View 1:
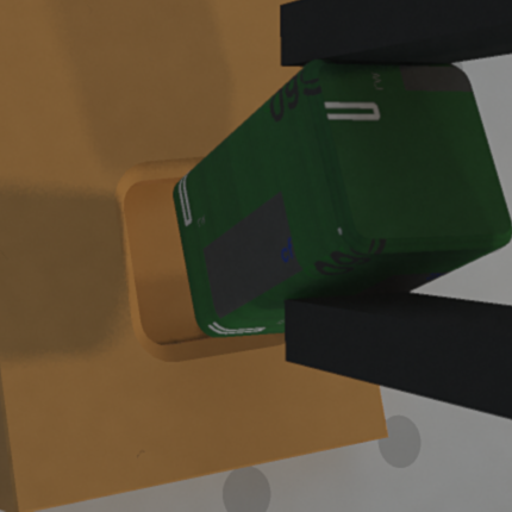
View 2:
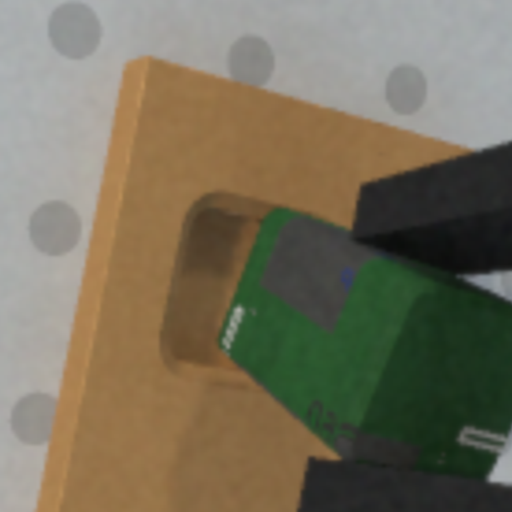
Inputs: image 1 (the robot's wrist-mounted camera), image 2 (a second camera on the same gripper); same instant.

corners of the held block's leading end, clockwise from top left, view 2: x=269, y=211, x=385, y=249, x=333, y=373, x=219, y=343
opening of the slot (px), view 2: x=256, y=297
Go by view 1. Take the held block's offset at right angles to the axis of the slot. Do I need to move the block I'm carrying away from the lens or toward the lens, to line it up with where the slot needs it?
I need to move it away from the lens.
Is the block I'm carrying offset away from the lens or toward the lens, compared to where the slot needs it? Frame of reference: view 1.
It's offset toward the lens.
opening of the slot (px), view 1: x=213, y=254
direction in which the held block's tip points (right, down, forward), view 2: [-0.30, -0.34, 0.89]
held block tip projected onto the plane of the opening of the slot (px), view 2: x=262, y=288
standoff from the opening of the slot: 10.2 mm
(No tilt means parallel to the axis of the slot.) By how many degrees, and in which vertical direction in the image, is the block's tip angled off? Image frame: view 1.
12° down
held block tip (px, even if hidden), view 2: x=303, y=295
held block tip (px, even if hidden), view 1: x=253, y=256
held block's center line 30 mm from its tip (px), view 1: x=410, y=151
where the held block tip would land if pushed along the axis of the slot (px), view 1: x=210, y=265
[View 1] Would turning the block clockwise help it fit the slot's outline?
No.
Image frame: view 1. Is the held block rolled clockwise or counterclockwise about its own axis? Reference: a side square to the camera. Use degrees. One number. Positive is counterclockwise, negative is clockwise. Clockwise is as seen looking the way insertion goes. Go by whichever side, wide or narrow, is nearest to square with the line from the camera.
-27
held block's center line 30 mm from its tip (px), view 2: x=448, y=390
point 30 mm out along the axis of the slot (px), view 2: x=394, y=325
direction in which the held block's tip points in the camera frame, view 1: [-0.32, 0.38, 0.87]
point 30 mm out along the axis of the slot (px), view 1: x=361, y=220
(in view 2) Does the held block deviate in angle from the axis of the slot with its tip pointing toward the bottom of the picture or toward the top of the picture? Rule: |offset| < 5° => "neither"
up
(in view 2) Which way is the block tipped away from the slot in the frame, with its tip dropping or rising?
rising
